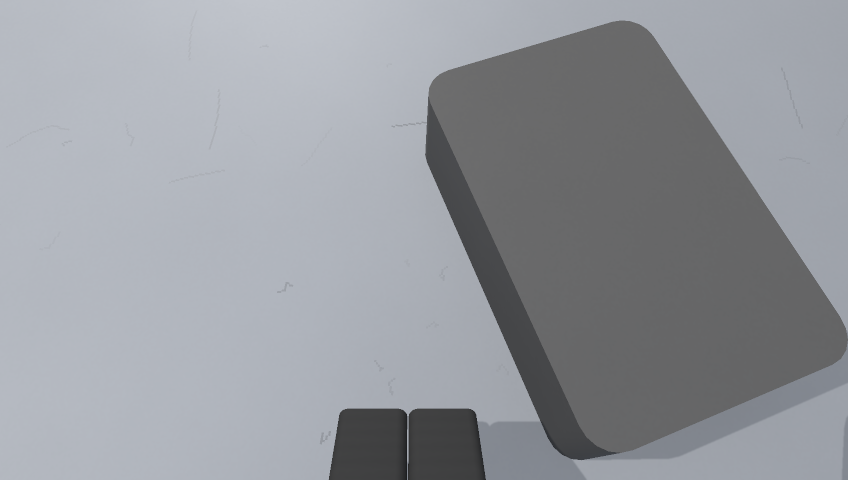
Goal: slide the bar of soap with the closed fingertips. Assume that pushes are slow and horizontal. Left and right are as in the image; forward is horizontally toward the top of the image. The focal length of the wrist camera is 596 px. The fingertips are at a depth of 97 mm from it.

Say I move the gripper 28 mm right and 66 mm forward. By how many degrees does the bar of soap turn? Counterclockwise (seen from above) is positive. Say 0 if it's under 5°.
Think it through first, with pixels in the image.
The push goes from (407, 444) to (547, 109).
In the image, it goes mostly up.
The center of mass is at (602, 228). Projected to the push's height, it's at (613, 213).
The push's line passes left of the center of mass.
Pushing up, left of the center of mass, turns it clockwise.
Answer: -22

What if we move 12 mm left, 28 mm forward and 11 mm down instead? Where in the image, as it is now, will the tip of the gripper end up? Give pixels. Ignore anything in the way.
(350, 297)

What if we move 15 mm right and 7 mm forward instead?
(496, 398)

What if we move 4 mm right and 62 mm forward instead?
(432, 122)

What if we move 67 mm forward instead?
(411, 104)
